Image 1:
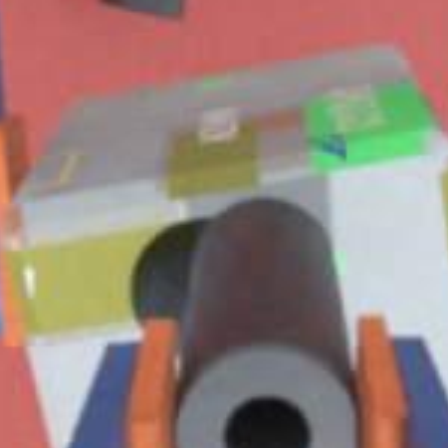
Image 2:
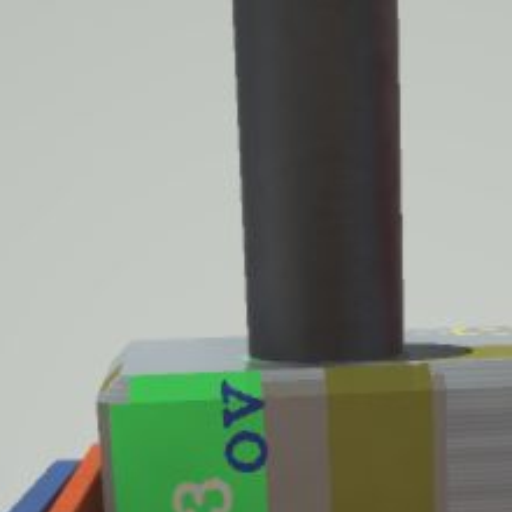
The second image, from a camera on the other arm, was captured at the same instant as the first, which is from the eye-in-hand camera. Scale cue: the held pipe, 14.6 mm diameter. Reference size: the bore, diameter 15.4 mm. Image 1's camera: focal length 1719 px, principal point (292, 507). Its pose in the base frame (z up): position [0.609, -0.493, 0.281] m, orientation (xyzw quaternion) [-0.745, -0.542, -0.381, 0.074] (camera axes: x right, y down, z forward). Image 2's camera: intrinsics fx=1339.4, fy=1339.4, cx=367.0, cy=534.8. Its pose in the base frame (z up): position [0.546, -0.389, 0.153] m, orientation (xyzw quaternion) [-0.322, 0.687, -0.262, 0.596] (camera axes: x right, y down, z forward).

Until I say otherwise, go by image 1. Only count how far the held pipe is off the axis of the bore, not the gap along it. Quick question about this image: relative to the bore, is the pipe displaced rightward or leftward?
It's displaced rightward.
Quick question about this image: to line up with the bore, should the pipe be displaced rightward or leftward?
It should be displaced leftward.
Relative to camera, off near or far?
Near
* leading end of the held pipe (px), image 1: (264, 267)
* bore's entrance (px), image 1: (204, 291)
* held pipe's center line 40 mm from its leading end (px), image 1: (266, 394)
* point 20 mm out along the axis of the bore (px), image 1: (198, 349)
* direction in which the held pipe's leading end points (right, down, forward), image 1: [-0.02, -0.38, 0.92]
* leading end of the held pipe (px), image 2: (326, 352)
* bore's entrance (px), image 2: (393, 351)
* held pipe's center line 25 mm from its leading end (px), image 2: (317, 72)
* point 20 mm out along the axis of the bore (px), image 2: (388, 134)
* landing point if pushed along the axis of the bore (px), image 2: (326, 356)
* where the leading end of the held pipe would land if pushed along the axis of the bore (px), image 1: (264, 267)
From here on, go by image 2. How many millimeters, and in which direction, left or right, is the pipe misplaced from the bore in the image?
6 mm, left
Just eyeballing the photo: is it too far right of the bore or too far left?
It's too far left.
